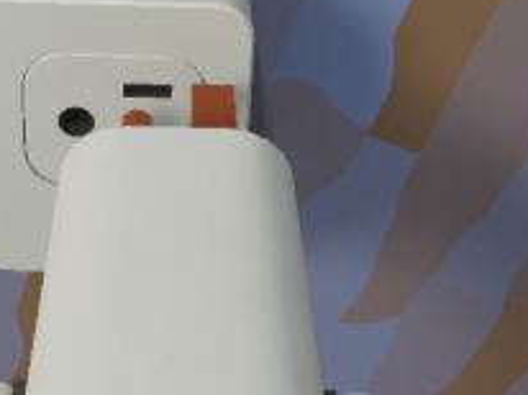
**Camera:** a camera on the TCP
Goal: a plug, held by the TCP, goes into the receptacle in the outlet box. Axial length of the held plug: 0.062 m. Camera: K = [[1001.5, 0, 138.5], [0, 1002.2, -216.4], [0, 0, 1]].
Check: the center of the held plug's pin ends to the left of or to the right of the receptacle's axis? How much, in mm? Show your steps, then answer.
Tip at (176, 120), receptacle at (114, 123)
Gap along the axis ≈ 3.7 mm
Pushed straight in, it lands at (176, 104)
Its miss has a component of 61.6 px to the right
Scale that way ≈ 6.52 px/mm
Offset = 61.6 / 6.52 = 9.4 mm
Answer: Right, 9.4 mm
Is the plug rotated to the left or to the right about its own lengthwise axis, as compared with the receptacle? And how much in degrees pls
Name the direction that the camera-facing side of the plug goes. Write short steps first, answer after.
Across its tip, its midline runs from (121, 119) to (231, 122)
Matched to the receptacle, that would run from (121, 118) to (231, 122)
So it's rolled about 1° to the left
Answer: Left, 1°
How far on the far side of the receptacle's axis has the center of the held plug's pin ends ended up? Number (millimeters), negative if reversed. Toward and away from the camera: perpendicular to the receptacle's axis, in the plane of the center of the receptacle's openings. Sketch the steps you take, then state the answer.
Tip at (176, 120), receptacle at (114, 123)
Gap along the axis ≈ 3.7 mm
Pushed straight in, it lands at (176, 104)
Its miss has a component of 22.6 px nearer to the camera
Scale that way ≈ 5.28 px/mm
Offset = 22.6 / 5.28 = 4.3 mm
Answer: -4.3
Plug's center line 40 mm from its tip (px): (174, 363)
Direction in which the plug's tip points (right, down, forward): [0.04, -0.37, 0.93]
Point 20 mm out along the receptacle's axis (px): (104, 223)
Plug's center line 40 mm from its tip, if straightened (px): (174, 363)
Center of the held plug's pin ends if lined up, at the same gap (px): (112, 139)
